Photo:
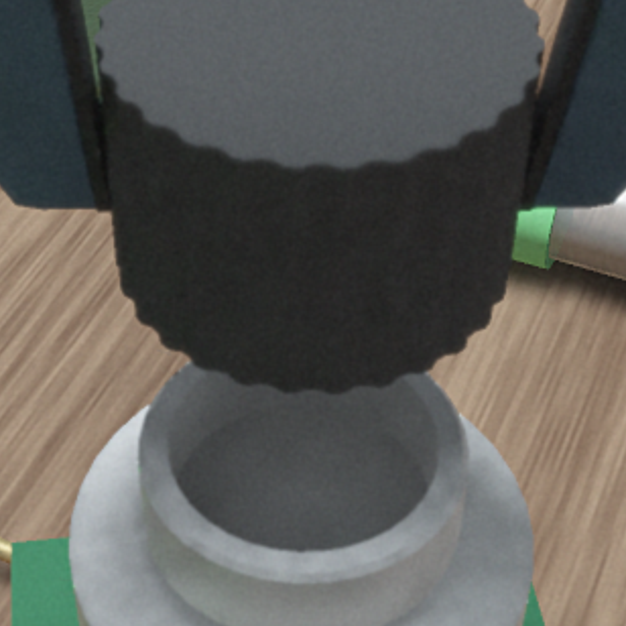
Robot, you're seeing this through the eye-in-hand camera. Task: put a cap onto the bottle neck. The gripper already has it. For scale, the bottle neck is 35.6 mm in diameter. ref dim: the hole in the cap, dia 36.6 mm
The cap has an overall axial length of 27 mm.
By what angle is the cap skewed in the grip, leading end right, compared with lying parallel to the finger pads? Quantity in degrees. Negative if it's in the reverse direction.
0

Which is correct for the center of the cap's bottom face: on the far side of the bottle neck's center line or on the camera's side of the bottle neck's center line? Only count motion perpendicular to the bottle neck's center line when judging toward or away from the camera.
Far side

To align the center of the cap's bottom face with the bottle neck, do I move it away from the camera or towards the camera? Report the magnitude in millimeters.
Towards, 10.8 mm

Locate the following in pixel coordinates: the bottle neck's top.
(303, 441)

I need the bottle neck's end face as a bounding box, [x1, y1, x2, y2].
[144, 328, 462, 572]

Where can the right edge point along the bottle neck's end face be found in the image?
(462, 445)

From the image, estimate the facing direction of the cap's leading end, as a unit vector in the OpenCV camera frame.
[0.00, 0.73, 0.69]

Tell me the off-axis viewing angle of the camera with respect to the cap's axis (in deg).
48°

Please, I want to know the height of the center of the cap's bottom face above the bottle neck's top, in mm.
18.0 mm

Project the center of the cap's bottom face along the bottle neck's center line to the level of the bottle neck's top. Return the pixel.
(309, 367)
